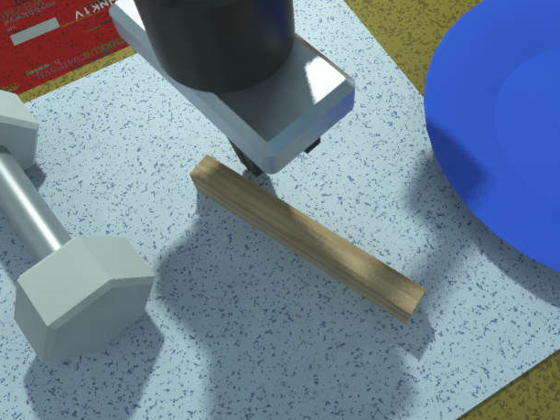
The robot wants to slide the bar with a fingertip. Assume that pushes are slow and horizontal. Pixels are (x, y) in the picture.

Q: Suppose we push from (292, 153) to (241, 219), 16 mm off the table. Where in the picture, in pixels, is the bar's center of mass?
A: (302, 235)

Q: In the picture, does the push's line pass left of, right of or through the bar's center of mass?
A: Left of it

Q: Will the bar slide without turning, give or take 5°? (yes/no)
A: no
